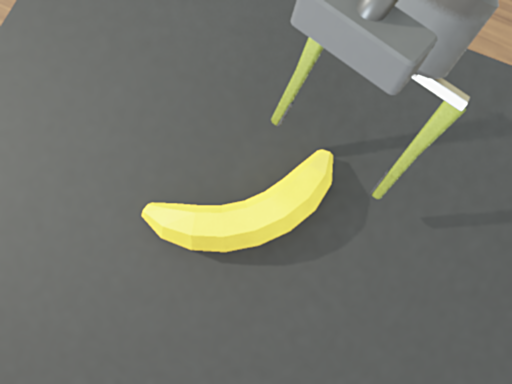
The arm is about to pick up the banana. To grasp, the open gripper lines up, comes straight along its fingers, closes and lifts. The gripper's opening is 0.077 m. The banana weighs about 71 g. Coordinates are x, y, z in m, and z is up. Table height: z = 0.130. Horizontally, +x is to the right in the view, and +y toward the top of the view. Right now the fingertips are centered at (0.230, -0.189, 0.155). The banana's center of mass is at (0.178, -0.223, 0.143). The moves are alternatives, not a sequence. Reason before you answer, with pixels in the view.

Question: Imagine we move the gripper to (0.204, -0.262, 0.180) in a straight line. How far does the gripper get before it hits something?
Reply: Path of the gripper's tip: (324, 159) to (289, 262)
Height above the table: 0.025 m to 0.050 m
Nothing is in the way.
Answer: All the way

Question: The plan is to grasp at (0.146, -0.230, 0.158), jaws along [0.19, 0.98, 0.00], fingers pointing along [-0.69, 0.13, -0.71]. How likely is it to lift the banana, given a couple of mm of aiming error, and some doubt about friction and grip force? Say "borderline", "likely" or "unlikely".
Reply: Open fingertips: (186, 275) and (211, 163)
Their height above the table: 0.028 m
Way in: clear.
The fingers overlap it by 0.001 m from their tips.
They meet a corner or a slope.
That's too steep for friction to hold.
Answer: unlikely

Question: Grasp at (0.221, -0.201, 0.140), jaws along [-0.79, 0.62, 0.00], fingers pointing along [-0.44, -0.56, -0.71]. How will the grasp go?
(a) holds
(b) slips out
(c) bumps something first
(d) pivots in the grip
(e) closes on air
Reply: Open fingertips: (265, 150) and (352, 215)
Their height above the table: 0.010 m
Way in: clear.
The fingers overlap it by 0.015 m from their tips.
Width at the pads: 0.027 m
Once gripped, the pads press on it about 10° from head-on.
Weight: about 71 g
Center of mass: (248, 212)
The pads can hold that.
Answer: a

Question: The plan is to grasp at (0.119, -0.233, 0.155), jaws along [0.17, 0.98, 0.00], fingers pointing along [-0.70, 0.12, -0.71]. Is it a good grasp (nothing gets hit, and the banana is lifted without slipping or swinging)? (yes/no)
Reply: Open fingertips: (146, 280) and (171, 168)
Their height above the table: 0.025 m
Way in: clear.
Between the pads: nothing. They close 0.002 m to the side of it.
Answer: no

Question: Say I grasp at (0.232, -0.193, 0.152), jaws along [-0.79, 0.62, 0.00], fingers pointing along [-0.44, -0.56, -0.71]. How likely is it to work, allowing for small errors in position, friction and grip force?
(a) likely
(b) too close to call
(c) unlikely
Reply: Open fingertips: (281, 134) and (372, 200)
Their height above the table: 0.022 m
Way in: clear.
Between the pads: nothing. They close 0.003 m short of it.
Answer: c

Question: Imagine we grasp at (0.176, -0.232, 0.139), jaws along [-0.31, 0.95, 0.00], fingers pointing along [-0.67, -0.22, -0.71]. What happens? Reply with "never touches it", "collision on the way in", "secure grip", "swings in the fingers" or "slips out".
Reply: Open fingertips: (229, 175) and (262, 279)
Their height above the table: 0.009 m
Way in: clear.
The fingers overlap it by 0.029 m from their tips.
Width at the pads: 0.031 m
Once gripped, the pads press on it about 5° from head-on.
Weight: about 71 g
Center of mass: (248, 212)
The pads can hold that.
Answer: secure grip
